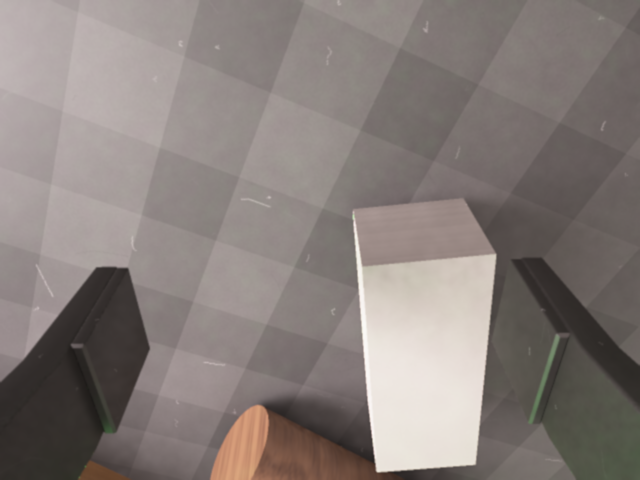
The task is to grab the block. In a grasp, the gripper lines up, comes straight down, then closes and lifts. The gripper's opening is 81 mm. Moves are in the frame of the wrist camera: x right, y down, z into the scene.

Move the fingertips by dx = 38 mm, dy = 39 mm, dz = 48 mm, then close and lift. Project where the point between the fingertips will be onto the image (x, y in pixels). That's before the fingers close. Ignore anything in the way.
(436, 407)

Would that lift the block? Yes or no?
No
